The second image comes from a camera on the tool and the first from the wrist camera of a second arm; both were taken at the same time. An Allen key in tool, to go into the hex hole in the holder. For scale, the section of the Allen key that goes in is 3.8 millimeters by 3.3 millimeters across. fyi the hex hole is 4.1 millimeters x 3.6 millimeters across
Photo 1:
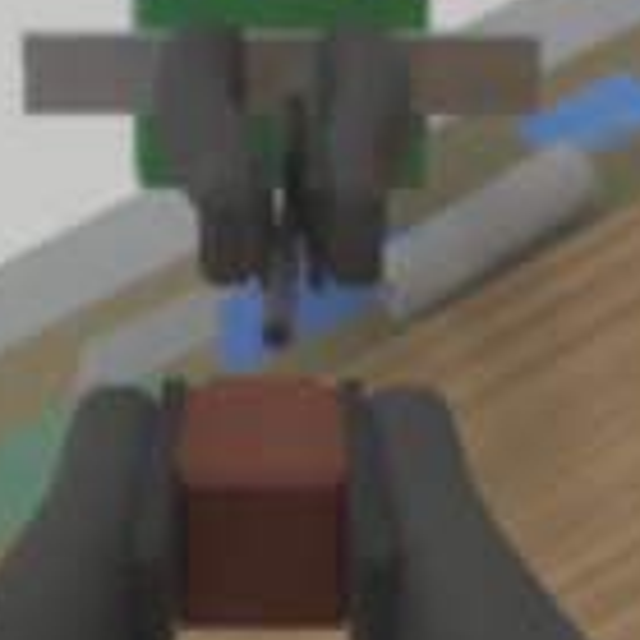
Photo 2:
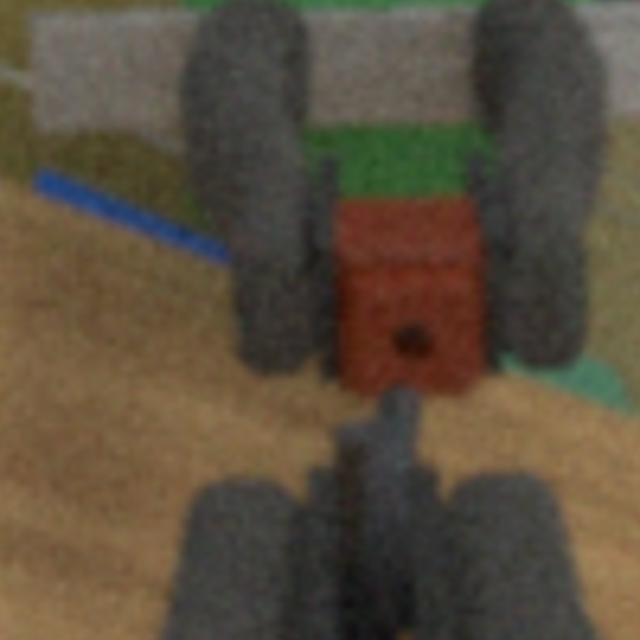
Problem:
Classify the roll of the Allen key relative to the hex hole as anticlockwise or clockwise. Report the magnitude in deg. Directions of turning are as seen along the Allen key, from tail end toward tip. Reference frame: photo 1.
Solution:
Hard to tell from this view: probably between 5° clockwise and 24° anticlockwise. I'd look again from closer, or from another side.
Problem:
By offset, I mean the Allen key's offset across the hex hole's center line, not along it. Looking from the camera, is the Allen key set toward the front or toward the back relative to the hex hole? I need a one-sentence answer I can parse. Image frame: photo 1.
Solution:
It is set toward the front.
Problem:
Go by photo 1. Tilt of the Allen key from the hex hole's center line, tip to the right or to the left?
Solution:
Left
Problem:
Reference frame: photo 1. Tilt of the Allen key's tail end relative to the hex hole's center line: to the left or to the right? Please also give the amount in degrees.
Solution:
Right, 3°
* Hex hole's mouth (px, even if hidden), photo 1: (262, 428)
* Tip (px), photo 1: (276, 335)
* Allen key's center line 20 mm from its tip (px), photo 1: (284, 276)
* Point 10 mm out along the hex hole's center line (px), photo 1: (262, 387)
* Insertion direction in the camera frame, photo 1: [0.00, 0.23, -0.97]
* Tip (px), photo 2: (400, 404)
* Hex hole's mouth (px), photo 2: (412, 343)
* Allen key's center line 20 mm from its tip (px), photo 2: (390, 509)
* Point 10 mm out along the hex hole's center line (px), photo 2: (415, 383)
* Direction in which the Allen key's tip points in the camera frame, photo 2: [0.04, -0.26, 0.97]
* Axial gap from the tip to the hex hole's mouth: 19 mm
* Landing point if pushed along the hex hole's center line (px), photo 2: (395, 323)
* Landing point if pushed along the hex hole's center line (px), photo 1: (278, 409)
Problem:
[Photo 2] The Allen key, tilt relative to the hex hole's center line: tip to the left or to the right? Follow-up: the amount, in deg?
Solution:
Right, 3°
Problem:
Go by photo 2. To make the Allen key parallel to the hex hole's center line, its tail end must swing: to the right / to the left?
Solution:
Right
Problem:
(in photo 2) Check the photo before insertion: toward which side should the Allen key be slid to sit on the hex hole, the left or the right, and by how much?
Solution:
The right, 1 mm
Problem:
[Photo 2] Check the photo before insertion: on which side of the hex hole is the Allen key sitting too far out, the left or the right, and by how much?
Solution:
The left, 1 mm
